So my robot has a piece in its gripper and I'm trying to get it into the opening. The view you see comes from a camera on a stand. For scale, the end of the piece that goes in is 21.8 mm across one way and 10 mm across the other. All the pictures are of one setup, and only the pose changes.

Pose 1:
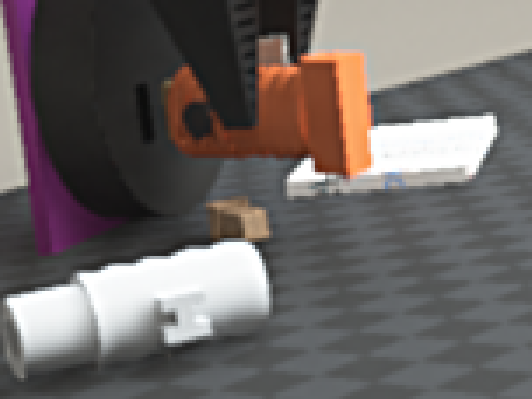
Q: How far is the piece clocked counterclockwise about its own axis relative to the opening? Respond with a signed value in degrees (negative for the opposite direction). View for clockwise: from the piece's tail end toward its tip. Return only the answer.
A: 1
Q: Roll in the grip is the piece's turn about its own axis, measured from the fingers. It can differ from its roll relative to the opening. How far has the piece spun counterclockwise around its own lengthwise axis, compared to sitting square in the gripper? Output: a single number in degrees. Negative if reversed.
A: 0
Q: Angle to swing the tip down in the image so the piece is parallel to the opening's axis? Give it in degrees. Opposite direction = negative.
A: 4
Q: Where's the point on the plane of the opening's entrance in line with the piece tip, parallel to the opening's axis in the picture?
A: (150, 111)

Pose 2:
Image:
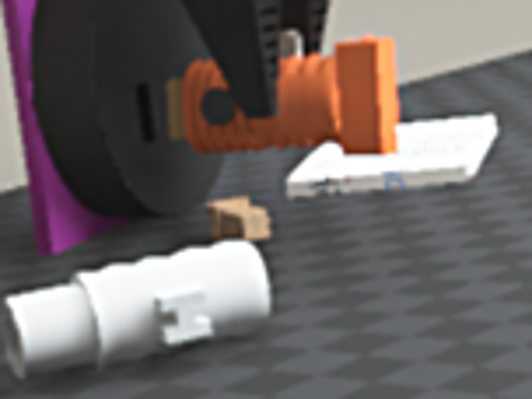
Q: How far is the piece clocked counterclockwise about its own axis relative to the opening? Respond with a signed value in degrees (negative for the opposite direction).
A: -8
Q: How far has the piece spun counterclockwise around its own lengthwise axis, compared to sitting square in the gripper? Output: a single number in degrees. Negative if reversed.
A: -8
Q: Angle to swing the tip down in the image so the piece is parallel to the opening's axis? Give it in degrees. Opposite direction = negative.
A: 1
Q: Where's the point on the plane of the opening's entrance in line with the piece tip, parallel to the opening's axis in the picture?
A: (148, 111)

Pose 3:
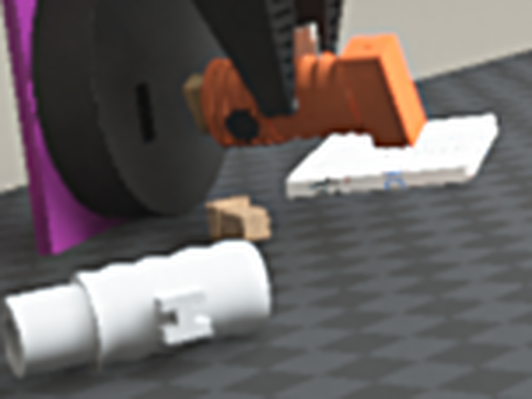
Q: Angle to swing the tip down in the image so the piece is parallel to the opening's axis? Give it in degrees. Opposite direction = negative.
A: 0
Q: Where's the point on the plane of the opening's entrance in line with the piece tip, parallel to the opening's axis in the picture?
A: (164, 107)

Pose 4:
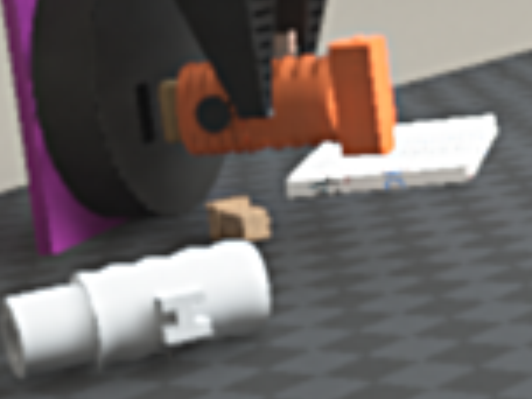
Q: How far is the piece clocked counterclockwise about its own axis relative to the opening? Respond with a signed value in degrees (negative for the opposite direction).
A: 0
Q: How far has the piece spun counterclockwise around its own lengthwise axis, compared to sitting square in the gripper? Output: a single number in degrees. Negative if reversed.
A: 0
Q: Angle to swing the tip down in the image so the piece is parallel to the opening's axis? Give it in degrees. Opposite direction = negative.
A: 0
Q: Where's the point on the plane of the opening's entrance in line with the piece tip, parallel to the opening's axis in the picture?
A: (145, 113)

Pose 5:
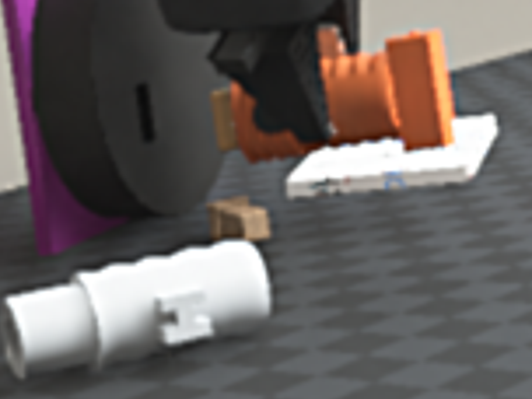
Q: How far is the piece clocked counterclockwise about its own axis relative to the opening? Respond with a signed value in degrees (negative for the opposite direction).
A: -4
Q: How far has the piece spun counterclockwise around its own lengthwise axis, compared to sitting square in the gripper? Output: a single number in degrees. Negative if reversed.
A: -30
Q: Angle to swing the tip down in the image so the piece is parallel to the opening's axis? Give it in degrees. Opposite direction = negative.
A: -4
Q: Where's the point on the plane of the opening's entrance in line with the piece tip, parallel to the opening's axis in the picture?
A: (148, 126)

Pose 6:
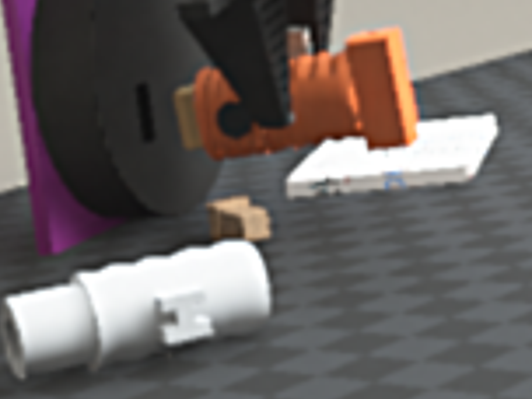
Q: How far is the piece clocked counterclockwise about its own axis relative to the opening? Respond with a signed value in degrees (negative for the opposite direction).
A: 4
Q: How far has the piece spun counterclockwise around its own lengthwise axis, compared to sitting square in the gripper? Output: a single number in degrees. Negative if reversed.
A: -8
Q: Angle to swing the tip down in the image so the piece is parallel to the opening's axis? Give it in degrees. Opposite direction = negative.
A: -4
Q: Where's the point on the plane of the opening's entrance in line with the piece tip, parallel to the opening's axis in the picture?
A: (147, 121)

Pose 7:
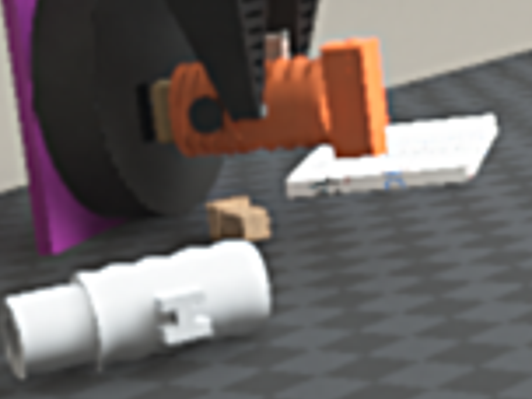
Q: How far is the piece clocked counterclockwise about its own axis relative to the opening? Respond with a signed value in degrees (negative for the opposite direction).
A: 0
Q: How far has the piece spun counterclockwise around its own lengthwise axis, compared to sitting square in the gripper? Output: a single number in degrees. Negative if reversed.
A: 0
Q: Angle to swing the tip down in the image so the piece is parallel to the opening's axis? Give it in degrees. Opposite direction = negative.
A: 0
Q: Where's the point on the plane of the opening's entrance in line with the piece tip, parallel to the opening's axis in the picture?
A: (145, 113)

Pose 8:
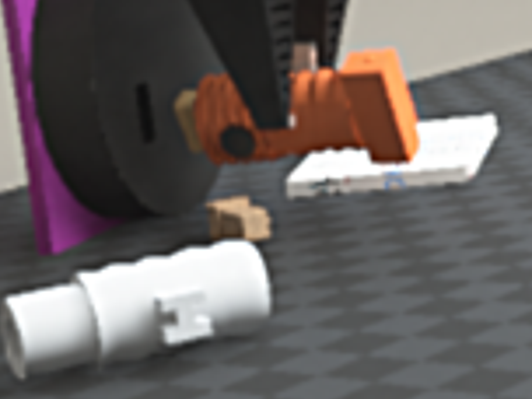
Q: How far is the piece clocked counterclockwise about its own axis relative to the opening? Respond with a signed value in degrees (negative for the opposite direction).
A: 25
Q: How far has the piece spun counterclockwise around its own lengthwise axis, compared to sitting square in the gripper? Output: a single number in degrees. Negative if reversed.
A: 25
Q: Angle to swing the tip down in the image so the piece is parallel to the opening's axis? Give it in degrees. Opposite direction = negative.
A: 0
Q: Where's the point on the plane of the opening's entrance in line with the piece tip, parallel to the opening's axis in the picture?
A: (153, 124)
